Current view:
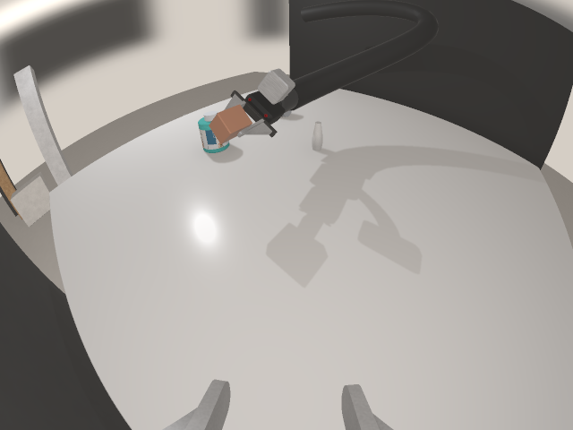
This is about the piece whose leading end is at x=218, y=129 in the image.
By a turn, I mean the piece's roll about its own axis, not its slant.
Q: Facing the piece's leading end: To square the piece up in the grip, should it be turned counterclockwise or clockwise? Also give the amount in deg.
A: 9.6 degrees counterclockwise
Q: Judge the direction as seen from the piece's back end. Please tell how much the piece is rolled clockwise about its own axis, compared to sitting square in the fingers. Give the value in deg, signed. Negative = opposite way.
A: -9.6
